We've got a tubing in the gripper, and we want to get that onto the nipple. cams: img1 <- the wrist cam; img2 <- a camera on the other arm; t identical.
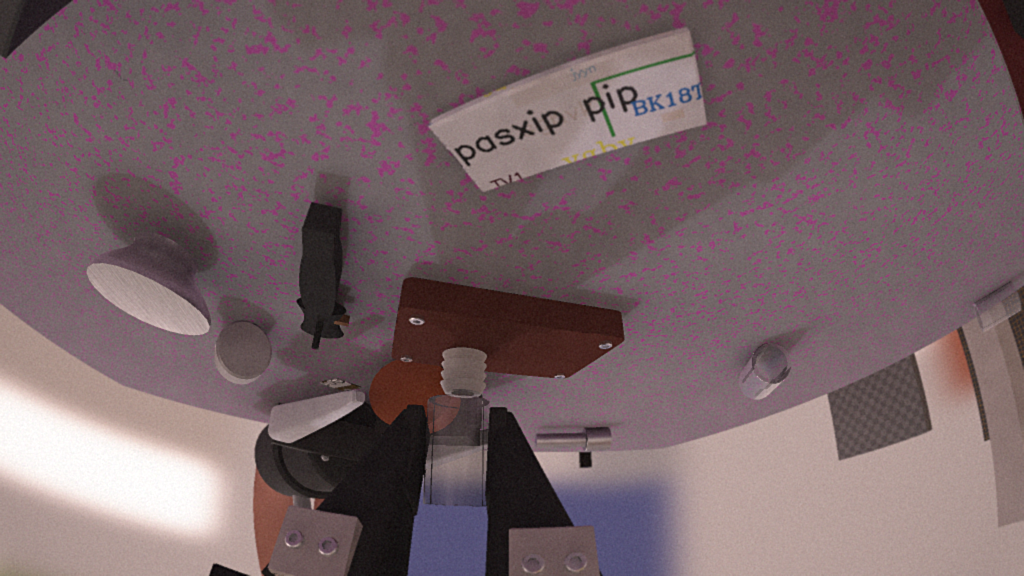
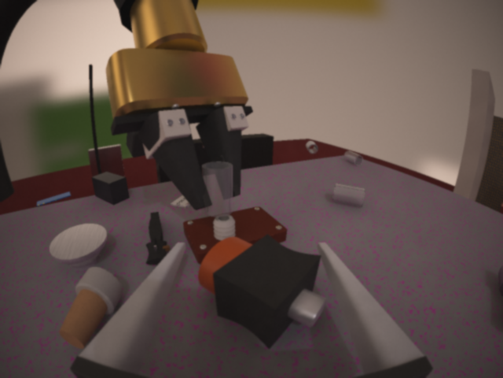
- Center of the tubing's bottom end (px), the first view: (459, 401)
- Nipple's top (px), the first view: (462, 393)
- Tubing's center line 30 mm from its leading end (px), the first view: (456, 497)
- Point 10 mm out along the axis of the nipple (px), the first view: (461, 423)
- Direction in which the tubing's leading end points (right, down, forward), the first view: [-0.01, -0.87, 0.50]
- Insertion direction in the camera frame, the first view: [0.00, -0.87, 0.49]
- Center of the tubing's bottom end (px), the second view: (218, 210)
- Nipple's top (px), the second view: (224, 218)
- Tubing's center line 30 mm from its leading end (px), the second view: (217, 168)
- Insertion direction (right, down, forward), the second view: [-0.02, 0.93, 0.37]
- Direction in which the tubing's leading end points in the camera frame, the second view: [-0.02, 0.93, 0.36]
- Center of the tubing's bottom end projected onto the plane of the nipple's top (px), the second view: (218, 215)
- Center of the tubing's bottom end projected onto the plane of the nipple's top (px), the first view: (459, 389)
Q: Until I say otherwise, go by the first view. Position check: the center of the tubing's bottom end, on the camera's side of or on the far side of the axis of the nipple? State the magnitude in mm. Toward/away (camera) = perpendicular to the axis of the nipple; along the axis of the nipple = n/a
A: Camera's side, 5.0 mm
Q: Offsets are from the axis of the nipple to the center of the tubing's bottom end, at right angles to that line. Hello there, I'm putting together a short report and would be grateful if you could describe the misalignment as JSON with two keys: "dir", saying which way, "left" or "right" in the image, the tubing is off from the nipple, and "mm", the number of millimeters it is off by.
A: {"dir": "left", "mm": 1.1}
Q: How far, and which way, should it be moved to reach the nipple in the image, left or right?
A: 1.1 mm right
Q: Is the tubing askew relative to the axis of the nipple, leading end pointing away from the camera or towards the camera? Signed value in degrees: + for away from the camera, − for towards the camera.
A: 1
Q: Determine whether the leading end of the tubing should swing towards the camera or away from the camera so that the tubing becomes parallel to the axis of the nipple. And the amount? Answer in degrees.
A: Towards, 1°
